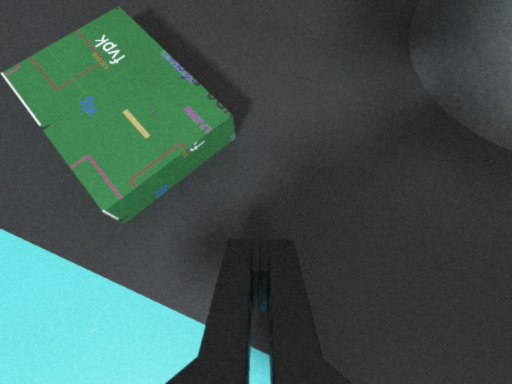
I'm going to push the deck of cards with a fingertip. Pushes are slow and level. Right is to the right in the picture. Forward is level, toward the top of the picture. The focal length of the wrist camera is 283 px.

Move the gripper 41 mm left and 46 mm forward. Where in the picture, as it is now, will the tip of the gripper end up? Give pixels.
(157, 143)

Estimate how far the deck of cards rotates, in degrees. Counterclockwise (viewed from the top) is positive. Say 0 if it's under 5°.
0
